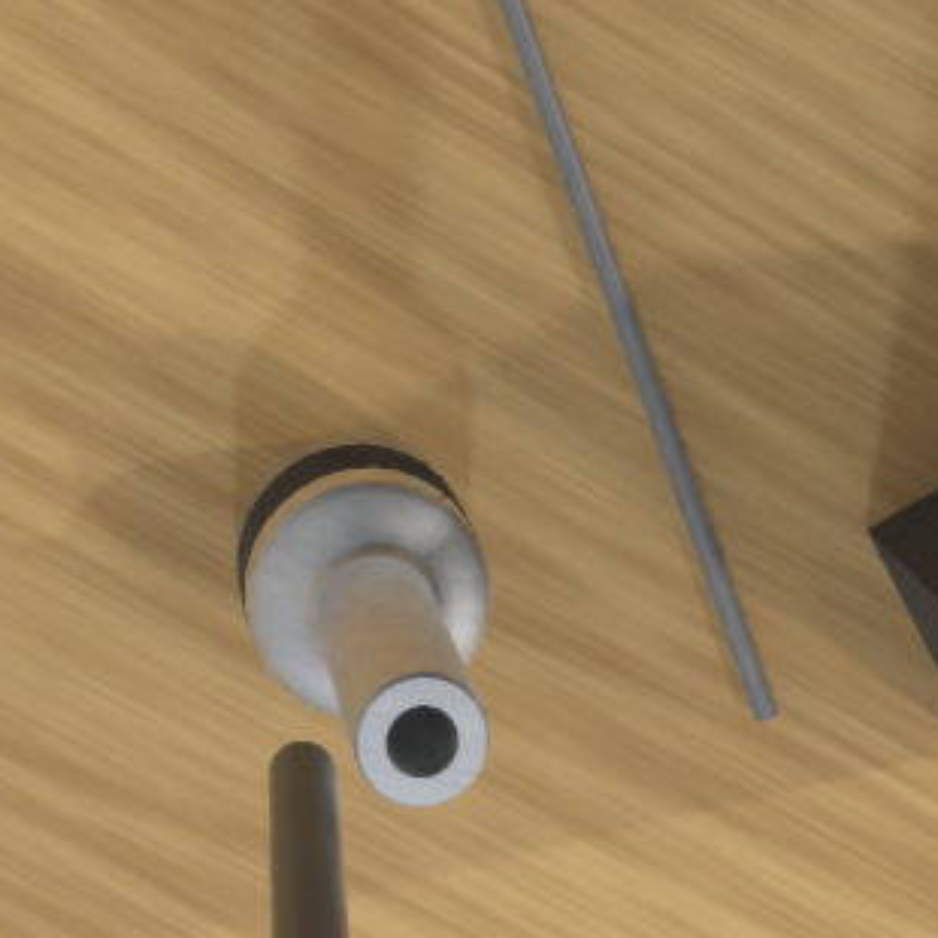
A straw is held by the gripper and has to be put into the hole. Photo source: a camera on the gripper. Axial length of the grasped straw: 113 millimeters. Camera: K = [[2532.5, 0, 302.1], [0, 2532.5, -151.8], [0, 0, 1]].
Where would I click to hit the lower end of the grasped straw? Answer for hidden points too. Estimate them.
(302, 774)
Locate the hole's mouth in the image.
(422, 741)
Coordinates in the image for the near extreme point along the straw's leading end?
(292, 742)
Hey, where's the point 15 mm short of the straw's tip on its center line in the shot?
(306, 857)
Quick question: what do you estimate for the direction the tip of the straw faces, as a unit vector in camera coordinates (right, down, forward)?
[-0.02, -0.06, 1.00]
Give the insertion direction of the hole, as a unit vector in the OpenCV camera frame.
[-0.10, -0.04, 0.99]
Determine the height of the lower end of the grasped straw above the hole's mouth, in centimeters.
0.27 cm
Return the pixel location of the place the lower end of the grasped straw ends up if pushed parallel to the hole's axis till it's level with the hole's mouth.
(299, 761)
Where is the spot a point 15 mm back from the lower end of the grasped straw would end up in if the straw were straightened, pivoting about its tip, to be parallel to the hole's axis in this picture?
(321, 853)
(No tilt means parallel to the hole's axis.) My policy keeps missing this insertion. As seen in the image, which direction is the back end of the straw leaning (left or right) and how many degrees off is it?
Left, 5 degrees
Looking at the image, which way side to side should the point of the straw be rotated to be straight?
Left
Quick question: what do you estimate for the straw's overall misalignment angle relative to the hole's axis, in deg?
5 degrees
